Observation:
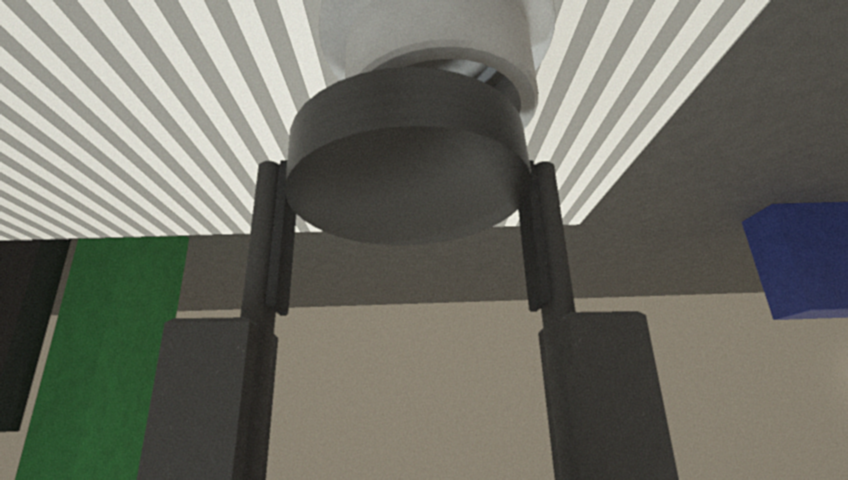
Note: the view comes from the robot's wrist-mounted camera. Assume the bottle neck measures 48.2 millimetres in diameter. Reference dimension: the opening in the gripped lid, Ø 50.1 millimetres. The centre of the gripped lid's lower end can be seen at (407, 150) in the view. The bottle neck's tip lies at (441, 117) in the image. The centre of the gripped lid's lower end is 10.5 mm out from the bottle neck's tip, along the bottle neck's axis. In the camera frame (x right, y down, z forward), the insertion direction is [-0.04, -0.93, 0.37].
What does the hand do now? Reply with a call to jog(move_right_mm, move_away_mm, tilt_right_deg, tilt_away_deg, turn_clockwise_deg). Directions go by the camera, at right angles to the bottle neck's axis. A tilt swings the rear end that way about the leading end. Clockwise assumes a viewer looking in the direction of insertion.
jog(8.5, 1.8, -1, 1, 0)
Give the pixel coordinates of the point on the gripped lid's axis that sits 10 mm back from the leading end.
(409, 187)
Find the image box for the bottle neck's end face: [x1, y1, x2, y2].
[348, 46, 535, 165]
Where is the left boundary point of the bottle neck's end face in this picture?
(349, 121)
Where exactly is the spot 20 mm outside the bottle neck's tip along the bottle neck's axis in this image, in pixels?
(445, 187)
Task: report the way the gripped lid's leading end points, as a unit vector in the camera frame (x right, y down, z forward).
[-0.05, -0.92, 0.38]
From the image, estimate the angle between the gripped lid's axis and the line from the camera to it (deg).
56°
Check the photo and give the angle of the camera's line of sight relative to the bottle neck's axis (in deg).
53°
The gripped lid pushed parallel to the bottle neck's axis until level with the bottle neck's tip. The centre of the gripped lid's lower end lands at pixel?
(406, 114)
